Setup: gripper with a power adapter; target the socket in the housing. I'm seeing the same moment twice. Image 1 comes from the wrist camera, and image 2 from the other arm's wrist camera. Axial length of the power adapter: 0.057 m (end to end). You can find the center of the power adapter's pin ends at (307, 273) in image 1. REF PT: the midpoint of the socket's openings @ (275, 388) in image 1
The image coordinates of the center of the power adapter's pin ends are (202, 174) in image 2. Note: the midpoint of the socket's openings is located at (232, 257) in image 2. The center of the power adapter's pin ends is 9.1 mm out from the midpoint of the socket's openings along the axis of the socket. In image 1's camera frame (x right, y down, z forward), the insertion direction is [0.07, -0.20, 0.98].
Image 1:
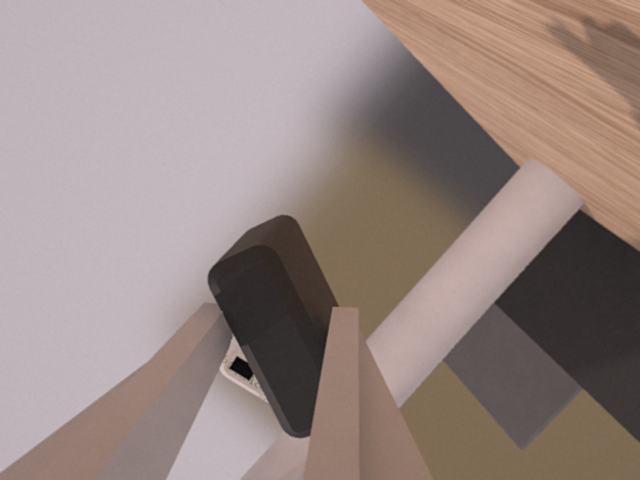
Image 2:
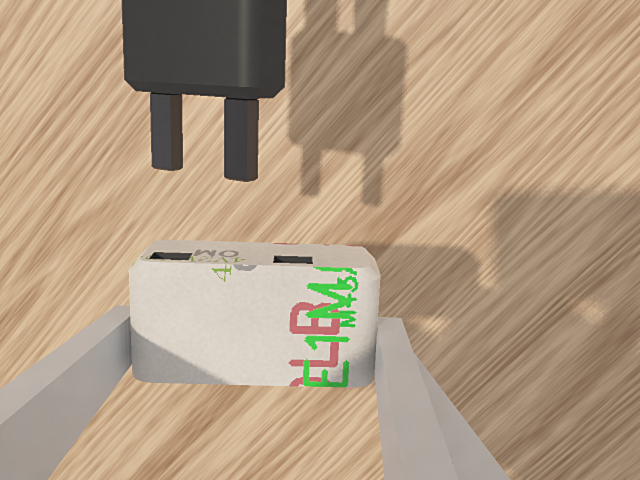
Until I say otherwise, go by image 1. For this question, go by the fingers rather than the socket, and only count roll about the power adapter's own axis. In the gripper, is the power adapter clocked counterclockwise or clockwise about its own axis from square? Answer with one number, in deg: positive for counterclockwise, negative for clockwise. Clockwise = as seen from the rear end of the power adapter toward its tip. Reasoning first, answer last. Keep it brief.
Across its tip, its midline runs from (283, 225) to (330, 319)
Square in the fingers, that would run from (308, 220) to (306, 323)
So it's rolled about 27° counterclockwise
Answer: 27
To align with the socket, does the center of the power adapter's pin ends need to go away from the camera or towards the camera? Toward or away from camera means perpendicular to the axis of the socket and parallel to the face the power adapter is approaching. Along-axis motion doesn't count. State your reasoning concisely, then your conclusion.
Image 1: tip at (307, 273), socket at (275, 388)
Image 2: tip at (202, 174), socket at (232, 257)
Let g be the gap along the axis, d the offset away from image 1's camera, and s the offset to the right in image 1
s ≈ -2.2 mm
In image 1 it looks -30.9 mm out along the axis: 0.42 g + 0.91 d + 0.01 s = -30.9
In image 2 it looks 19.1 mm out along the axis: 0.96 g - 0.27 d + 0.03 s = 19.1
Solving: g = 9.2 mm, d = -38.2 mm
Answer: Away
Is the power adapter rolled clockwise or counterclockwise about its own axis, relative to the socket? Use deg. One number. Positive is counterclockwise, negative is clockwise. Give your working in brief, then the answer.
Across its tip, its midline runs from (283, 225) to (330, 319)
Matched to the socket, that would run from (261, 244) to (352, 300)
So it's rolled about 33° clockwise
Answer: -33
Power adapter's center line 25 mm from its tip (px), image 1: (297, 299)
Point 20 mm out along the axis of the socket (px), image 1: (264, 419)
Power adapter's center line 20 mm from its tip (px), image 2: (202, 85)
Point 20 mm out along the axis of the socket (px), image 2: (232, 146)
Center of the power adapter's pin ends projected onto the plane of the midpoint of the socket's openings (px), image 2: (203, 213)
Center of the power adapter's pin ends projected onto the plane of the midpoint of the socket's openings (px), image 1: (310, 264)
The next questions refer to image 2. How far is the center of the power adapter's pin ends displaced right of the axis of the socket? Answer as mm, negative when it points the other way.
-5.8
